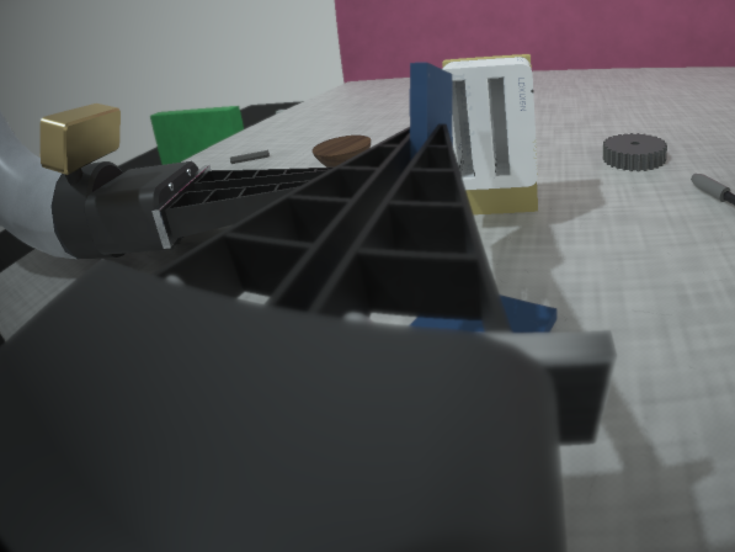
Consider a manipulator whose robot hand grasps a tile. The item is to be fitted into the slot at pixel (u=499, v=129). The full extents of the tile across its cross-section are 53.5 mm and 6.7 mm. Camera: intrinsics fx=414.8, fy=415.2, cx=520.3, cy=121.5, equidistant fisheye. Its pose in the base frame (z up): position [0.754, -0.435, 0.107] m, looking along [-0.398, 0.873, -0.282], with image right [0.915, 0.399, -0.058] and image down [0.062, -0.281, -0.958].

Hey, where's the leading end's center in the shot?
(446, 128)

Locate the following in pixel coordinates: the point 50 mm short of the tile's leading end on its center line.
(419, 134)

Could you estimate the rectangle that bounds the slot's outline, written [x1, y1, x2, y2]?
[487, 77, 510, 176]

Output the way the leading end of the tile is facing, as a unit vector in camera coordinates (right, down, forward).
[0.02, -0.03, 1.00]

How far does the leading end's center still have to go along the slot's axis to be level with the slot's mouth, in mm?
17.1 mm

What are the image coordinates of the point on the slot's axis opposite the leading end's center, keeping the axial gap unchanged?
(498, 139)

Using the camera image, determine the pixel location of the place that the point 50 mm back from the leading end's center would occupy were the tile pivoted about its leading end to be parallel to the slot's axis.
(426, 167)

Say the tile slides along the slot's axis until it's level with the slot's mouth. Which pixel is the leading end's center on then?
(450, 118)

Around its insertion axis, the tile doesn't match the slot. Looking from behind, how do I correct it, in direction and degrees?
Counter-clockwise by 3°

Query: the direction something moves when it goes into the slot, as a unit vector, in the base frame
[-0.42, 0.91, 0.00]

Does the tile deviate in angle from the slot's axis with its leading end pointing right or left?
right

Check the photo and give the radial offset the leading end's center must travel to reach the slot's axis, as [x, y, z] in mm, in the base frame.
[23.0, 10.5, -7.3]

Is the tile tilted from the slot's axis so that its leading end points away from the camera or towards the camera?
away

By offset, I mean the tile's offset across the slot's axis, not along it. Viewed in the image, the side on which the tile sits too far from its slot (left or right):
Left

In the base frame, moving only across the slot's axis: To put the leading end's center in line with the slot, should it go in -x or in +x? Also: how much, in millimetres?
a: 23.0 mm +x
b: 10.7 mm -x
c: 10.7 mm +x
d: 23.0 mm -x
a
